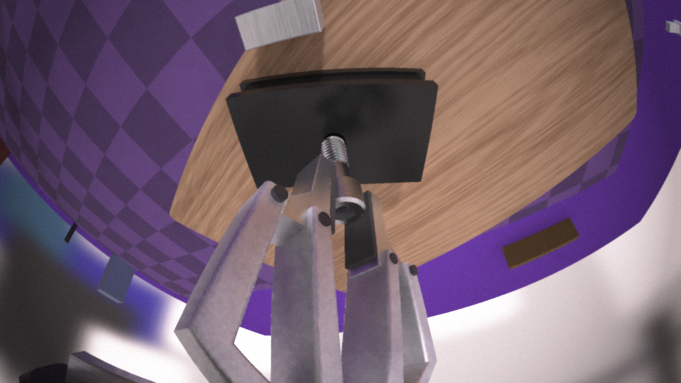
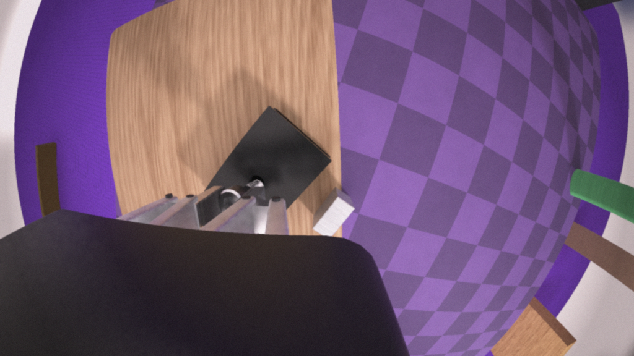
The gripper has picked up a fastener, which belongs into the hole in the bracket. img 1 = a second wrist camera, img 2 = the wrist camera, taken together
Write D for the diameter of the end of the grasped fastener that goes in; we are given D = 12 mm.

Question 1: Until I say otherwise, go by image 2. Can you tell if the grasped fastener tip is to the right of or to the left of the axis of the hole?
right
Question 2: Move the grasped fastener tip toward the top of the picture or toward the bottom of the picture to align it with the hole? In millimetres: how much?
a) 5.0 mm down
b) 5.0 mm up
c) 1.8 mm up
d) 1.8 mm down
c
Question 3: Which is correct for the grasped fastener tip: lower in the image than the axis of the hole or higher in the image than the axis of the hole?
lower
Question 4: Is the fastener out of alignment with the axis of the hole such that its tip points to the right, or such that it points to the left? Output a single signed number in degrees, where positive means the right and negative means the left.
9.5
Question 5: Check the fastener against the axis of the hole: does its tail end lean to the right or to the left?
left
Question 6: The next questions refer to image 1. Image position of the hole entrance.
(334, 142)
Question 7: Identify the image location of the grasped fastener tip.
(332, 144)
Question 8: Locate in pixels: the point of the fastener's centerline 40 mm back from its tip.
(342, 212)
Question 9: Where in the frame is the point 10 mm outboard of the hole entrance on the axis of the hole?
(333, 154)
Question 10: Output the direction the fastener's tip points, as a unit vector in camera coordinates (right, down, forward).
[-0.11, -0.78, 0.61]
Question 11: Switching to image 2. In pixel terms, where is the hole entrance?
(256, 182)
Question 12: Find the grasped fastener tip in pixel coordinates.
(257, 187)
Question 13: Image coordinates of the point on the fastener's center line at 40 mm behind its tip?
(230, 204)
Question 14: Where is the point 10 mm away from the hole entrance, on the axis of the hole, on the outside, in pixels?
(252, 186)
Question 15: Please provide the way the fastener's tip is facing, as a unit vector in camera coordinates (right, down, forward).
[0.18, -0.22, 0.96]
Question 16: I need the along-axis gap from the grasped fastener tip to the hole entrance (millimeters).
6.3 mm
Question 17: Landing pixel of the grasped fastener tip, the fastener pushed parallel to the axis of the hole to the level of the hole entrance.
(259, 185)
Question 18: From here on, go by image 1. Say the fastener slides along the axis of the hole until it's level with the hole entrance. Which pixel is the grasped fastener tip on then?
(333, 138)
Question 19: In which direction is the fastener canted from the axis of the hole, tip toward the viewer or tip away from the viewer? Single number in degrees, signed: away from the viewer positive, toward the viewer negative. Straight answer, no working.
-6.6
